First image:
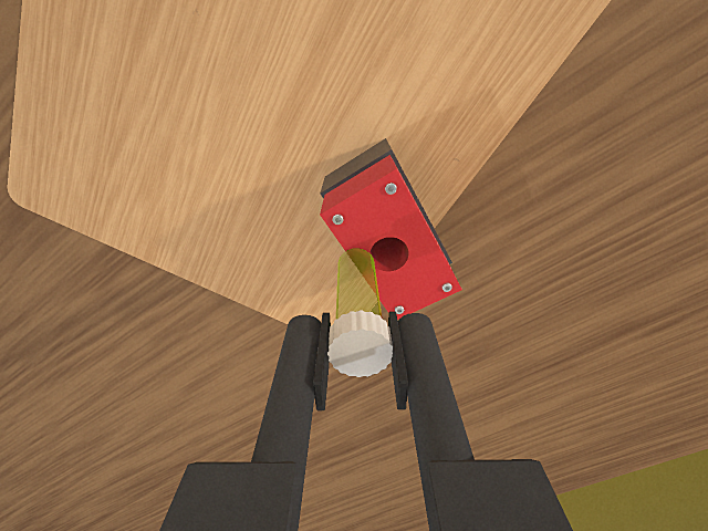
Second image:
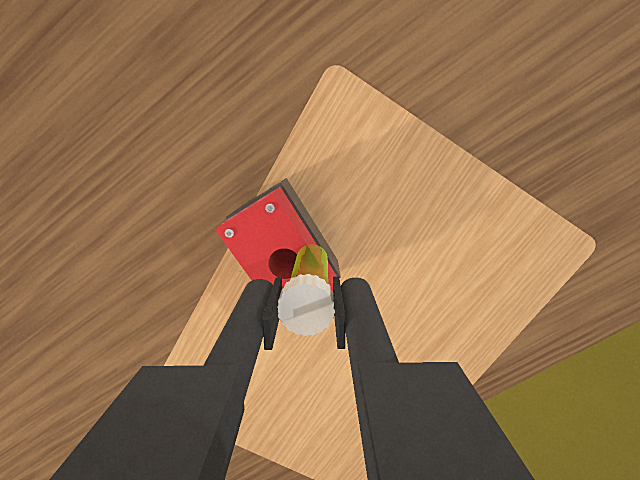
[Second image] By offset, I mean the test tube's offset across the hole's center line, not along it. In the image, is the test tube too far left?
No
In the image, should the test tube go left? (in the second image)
Yes
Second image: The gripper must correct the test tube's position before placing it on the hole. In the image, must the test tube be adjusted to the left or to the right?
To the left
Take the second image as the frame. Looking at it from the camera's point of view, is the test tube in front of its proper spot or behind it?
front
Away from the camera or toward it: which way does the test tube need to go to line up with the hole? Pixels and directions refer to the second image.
away
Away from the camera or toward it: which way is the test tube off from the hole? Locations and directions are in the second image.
toward
